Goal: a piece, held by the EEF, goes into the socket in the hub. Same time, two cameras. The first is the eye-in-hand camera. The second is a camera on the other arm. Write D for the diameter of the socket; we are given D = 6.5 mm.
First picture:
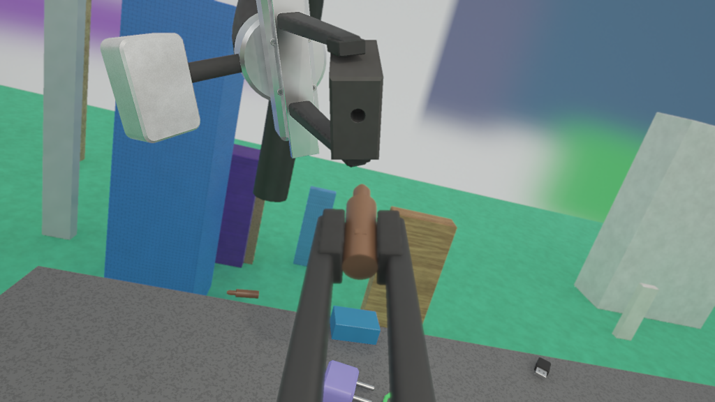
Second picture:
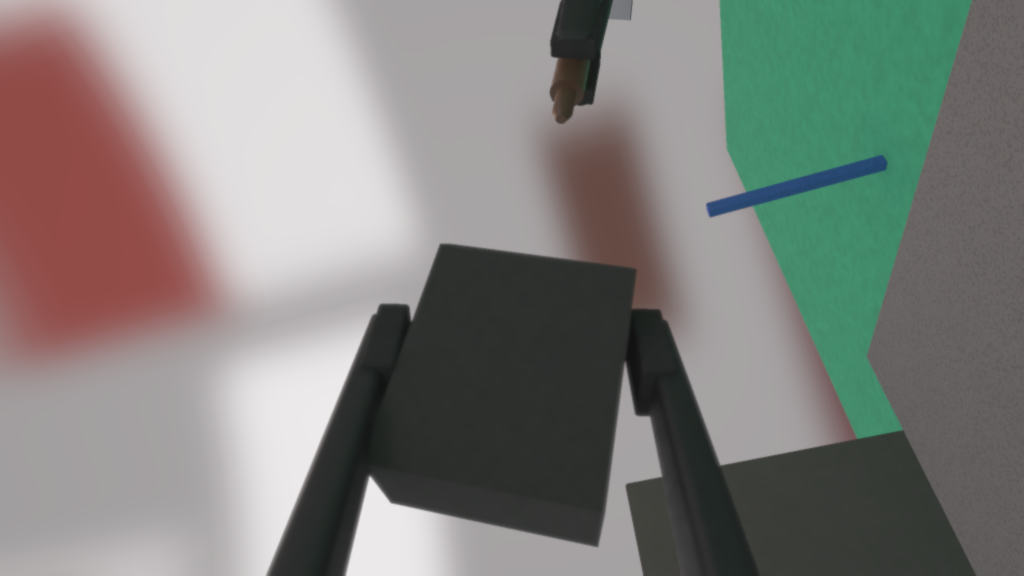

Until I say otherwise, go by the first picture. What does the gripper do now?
Tilt the piece's rear end 3° right, pivoting on its tip. Move the piece 1.4 mm to the far side. Then slide it straight in.
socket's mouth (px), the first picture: (357, 115)
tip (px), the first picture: (361, 187)
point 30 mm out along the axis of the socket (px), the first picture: (360, 152)
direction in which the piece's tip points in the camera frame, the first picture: [0.02, -0.60, 0.80]
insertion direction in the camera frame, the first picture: [-0.03, -0.61, 0.79]
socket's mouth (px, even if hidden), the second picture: (524, 284)
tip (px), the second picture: (560, 119)
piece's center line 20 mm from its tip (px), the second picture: (571, 71)
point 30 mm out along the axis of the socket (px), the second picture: (549, 186)
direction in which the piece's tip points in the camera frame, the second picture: [-0.19, 0.83, -0.52]
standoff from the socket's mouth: 54.8 mm
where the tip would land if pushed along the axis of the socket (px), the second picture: (518, 282)
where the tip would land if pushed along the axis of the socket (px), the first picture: (357, 112)
